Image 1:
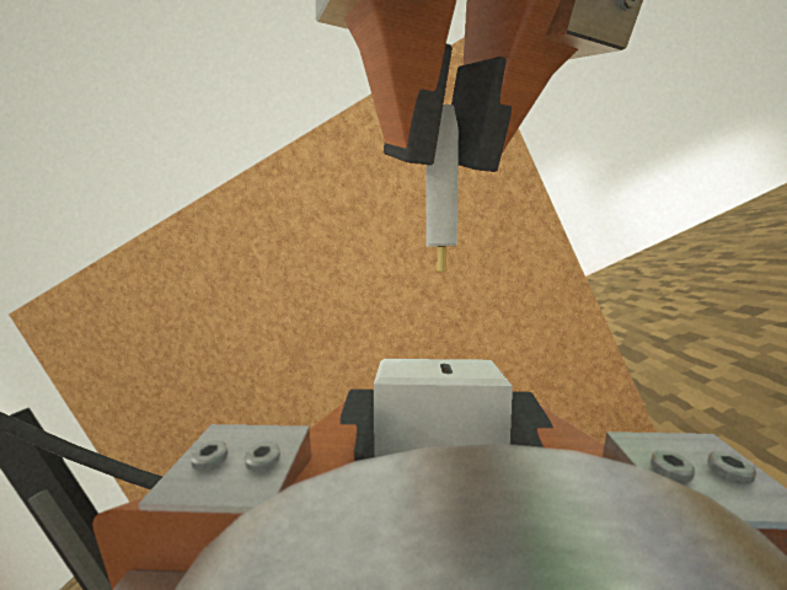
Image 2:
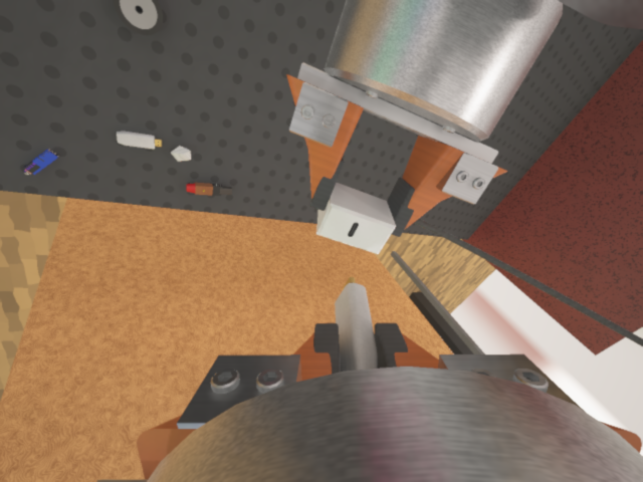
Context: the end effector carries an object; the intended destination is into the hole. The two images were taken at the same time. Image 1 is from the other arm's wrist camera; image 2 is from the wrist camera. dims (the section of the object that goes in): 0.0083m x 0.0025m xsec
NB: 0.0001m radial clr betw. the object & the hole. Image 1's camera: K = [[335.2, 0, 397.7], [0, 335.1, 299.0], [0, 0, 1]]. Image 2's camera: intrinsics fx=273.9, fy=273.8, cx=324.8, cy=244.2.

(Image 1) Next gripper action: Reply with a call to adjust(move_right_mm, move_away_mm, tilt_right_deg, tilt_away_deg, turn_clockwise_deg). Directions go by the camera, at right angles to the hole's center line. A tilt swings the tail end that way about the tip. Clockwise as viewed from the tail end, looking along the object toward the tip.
adjust(1.8, -10.5, 1, 1, -2)
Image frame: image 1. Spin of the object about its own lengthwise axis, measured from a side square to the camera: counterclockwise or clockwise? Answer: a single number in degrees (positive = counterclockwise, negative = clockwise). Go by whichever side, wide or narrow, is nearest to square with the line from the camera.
2.7
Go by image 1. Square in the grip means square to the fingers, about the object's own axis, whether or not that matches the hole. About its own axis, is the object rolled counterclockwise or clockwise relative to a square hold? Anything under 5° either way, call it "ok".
clockwise
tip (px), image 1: [441, 271]
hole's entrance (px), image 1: [446, 368]
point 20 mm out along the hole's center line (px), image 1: [447, 291]
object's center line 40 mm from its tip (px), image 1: [441, 120]
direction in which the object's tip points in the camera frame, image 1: [0.02, 0.99, 0.14]
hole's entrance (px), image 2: [353, 229]
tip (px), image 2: [348, 283]
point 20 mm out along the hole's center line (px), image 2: [356, 256]
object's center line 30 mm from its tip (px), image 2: [355, 348]
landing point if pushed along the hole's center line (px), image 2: [345, 247]
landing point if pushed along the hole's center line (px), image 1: [439, 356]
